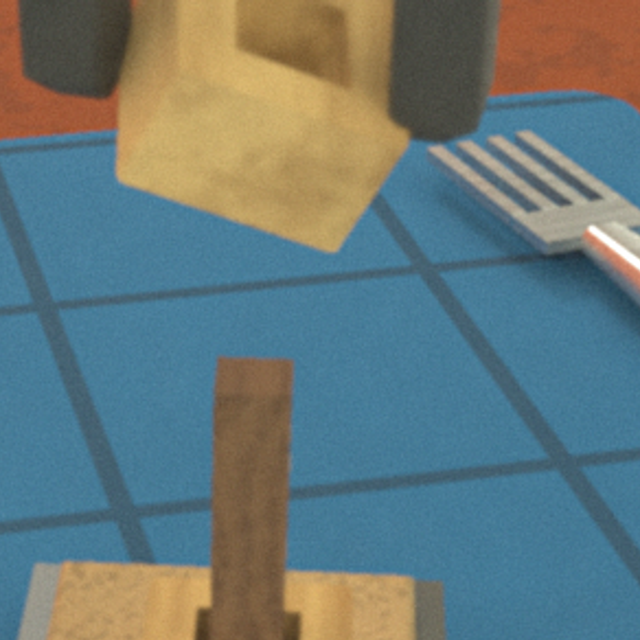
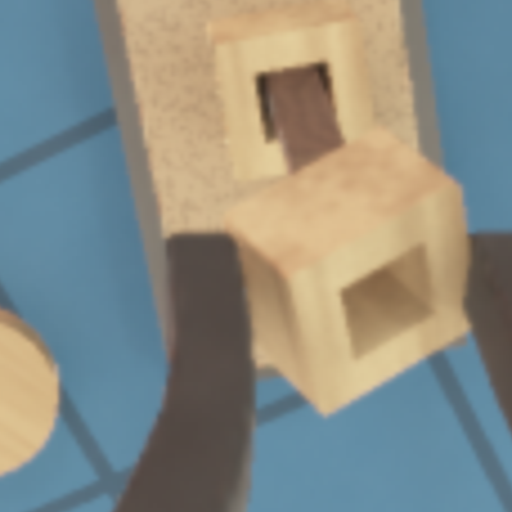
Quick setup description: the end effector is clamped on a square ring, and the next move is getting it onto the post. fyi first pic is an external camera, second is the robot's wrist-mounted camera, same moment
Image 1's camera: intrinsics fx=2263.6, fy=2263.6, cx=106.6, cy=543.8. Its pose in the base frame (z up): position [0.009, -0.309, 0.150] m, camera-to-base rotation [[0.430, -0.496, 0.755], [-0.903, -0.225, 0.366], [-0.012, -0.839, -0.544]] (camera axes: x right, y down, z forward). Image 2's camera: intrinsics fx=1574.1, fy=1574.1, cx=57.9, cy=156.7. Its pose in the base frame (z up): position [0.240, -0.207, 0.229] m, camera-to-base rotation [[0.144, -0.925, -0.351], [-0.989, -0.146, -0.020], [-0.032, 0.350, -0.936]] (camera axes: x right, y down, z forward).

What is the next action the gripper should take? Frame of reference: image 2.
Swing the square ring's tail end 22.3 deg to the left and 19.5 deg nearer to the camera, pivoting on its leading end. Turn it 7.2 deg clockwise, as seen from its tail end. Shift the square ring 3 mm to the right and 3 mm further from the camera. Then push it straight on.
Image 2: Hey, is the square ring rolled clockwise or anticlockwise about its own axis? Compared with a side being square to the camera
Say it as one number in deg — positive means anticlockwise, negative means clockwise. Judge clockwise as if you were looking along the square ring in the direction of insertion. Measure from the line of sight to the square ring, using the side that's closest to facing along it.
-25.8
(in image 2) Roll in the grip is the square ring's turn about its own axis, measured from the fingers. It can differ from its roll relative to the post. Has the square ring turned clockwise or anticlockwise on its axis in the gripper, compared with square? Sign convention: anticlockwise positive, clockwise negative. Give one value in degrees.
16.2
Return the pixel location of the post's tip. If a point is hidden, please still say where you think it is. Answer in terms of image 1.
[254, 376]
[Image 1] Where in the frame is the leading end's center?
[227, 140]
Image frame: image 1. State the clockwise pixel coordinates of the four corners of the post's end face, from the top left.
[217, 356], [294, 359], [291, 396], [213, 393]
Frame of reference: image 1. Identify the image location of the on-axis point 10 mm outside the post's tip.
[256, 275]
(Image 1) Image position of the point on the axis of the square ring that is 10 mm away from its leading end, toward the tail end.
[278, 54]
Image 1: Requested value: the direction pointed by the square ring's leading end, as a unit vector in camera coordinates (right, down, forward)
[-0.38, 0.58, 0.72]
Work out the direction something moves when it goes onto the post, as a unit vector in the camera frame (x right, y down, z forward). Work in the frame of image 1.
[0.01, 0.84, 0.54]
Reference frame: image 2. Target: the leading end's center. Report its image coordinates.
[318, 238]
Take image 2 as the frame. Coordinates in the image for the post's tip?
[322, 178]
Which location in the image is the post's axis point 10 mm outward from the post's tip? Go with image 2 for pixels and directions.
[333, 210]
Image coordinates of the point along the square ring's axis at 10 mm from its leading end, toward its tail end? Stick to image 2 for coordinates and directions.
[373, 287]
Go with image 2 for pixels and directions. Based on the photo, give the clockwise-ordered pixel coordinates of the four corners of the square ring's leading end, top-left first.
[219, 212], [382, 122], [407, 261], [256, 349]
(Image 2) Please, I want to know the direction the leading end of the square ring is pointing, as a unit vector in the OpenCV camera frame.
[-0.43, -0.46, 0.77]
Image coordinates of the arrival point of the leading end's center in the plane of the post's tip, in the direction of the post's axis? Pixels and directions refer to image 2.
[296, 166]
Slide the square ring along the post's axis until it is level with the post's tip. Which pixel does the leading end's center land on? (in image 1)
[222, 363]
